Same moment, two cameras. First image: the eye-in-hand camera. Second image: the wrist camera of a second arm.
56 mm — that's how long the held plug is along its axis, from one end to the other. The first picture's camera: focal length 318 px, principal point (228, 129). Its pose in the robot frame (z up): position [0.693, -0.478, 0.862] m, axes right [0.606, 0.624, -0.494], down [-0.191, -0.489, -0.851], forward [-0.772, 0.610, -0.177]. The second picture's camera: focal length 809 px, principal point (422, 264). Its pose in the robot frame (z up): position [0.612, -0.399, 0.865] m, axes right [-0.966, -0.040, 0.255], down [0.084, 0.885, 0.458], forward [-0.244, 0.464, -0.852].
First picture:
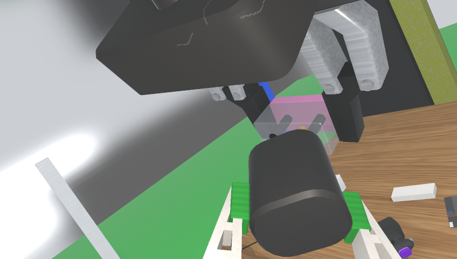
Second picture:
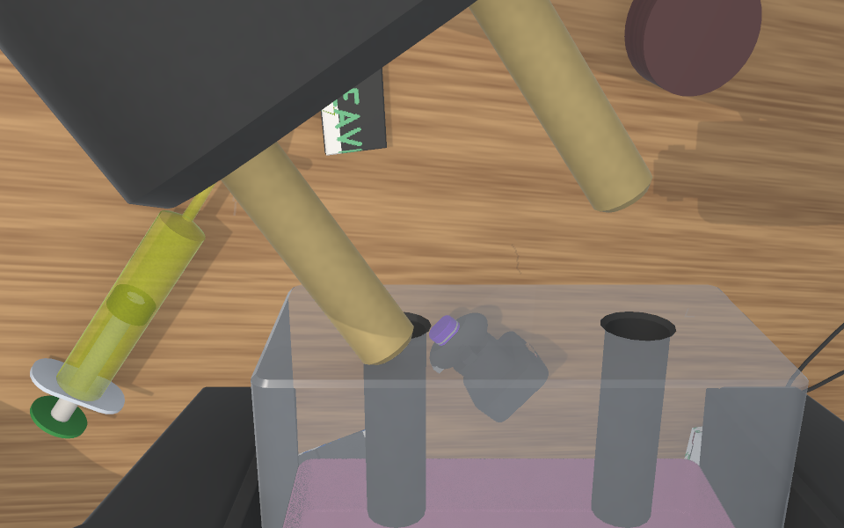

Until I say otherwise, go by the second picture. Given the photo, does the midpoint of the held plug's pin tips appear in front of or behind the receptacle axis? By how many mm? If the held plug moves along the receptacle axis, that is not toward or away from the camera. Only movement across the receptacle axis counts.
In front, 6.2 mm

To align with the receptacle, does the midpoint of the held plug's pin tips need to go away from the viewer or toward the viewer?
Away

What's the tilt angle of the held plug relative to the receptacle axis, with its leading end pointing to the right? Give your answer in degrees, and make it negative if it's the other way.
+33

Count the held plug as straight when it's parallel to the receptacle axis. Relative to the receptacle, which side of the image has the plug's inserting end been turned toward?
Right

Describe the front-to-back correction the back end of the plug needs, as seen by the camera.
Leaning away from the camera

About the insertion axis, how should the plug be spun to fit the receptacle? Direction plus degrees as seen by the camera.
CW 4°

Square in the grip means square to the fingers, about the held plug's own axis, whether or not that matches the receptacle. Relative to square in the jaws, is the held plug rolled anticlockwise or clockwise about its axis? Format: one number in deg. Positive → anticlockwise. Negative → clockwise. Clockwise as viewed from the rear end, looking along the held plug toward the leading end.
+31

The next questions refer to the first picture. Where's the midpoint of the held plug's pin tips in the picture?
(283, 137)

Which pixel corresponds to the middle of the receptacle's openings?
(290, 138)

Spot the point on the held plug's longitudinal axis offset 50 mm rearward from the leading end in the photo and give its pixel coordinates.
(298, 215)

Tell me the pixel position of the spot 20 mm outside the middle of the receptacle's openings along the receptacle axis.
(271, 166)

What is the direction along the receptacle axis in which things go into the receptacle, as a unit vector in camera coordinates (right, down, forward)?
[0.54, -0.62, 0.57]

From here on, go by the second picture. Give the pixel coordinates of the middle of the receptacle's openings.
(516, 325)

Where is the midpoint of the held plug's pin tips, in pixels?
(506, 274)

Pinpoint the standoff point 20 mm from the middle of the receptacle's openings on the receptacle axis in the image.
(526, 62)

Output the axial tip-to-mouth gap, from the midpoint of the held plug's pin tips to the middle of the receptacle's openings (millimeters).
6.4 mm

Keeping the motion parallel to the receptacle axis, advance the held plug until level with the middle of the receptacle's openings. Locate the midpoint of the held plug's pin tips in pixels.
(503, 359)

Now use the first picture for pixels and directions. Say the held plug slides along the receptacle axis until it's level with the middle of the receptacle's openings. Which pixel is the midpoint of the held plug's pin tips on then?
(288, 128)

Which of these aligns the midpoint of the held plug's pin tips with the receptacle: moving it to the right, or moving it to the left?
Right

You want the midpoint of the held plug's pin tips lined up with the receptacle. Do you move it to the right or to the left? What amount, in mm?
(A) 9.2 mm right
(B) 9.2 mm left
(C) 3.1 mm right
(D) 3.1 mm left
C

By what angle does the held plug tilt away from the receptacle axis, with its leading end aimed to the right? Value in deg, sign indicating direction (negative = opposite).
-23

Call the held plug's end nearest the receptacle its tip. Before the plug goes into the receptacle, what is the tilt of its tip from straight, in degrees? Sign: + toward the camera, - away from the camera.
-26°

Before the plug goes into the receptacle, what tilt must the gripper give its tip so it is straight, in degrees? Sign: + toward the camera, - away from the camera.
+26°
